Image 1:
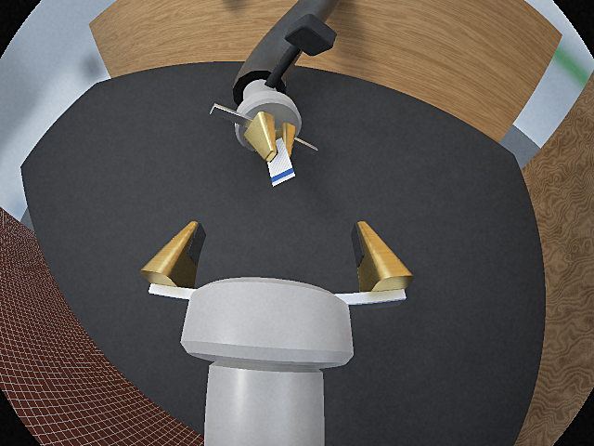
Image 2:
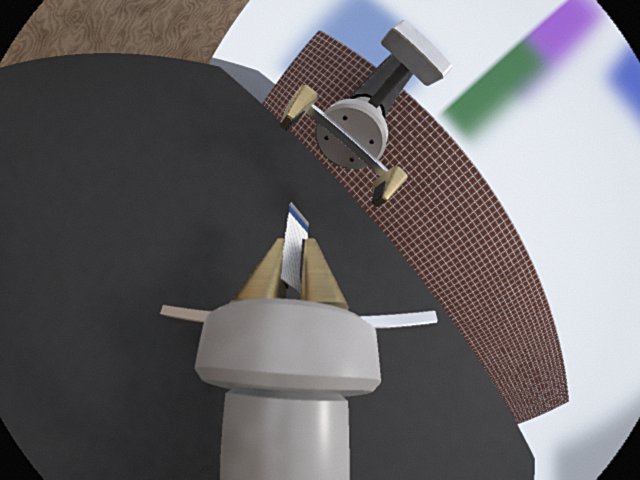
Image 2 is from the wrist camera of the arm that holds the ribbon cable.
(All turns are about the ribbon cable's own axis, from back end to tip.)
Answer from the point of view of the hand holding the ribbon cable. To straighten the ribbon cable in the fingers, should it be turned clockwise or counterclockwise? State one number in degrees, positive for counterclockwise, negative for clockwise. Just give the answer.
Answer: -30

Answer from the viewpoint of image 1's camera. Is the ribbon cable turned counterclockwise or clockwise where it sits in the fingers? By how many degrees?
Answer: Clockwise, 30°

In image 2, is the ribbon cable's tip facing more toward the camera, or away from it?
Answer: Away
